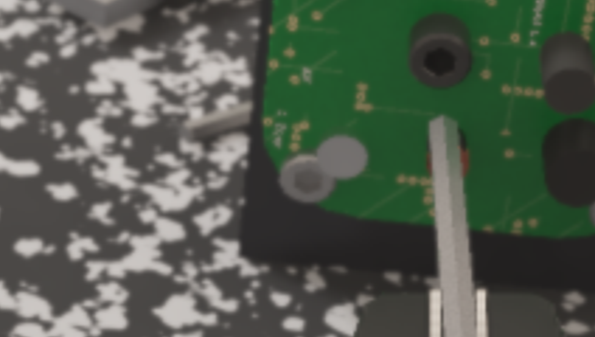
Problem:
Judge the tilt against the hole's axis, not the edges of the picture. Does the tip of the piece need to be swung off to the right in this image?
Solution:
Yes.
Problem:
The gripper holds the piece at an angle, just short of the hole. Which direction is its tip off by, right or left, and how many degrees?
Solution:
Left, 1.8 degrees
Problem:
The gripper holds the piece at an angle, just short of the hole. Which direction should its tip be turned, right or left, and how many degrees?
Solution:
Right, 1.8 degrees
